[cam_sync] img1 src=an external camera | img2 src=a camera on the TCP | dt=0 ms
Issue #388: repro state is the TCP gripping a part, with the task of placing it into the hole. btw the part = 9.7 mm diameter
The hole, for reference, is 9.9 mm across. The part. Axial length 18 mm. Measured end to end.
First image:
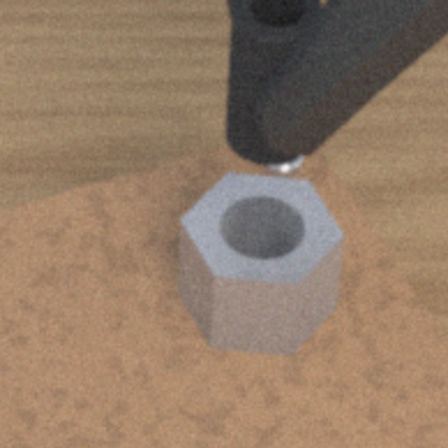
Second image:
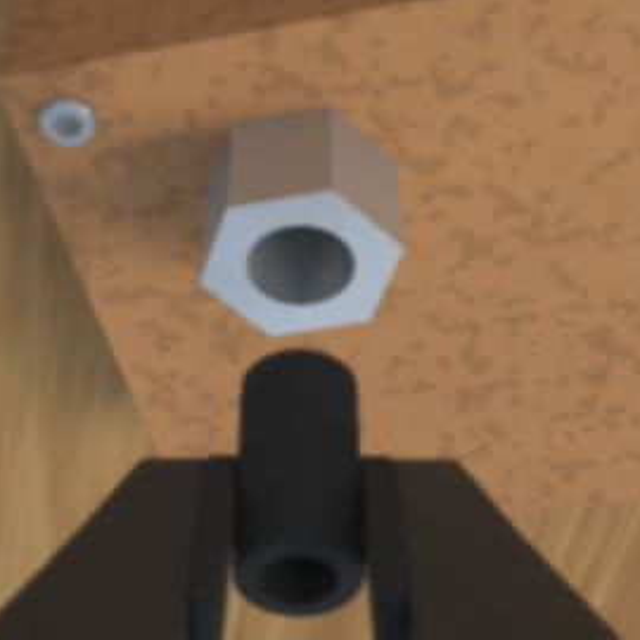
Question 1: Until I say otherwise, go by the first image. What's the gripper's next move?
It's lined up and straight, so slide it straight in.
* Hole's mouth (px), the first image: (262, 227)
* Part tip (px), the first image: (268, 134)
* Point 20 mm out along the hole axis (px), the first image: (271, 97)
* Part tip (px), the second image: (299, 389)
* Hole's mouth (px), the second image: (300, 266)
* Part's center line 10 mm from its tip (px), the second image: (299, 489)
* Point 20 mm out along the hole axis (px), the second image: (299, 442)
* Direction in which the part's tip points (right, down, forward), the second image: [-0.01, -0.60, 0.80]
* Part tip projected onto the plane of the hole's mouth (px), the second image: (300, 266)
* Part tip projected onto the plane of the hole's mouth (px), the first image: (262, 227)
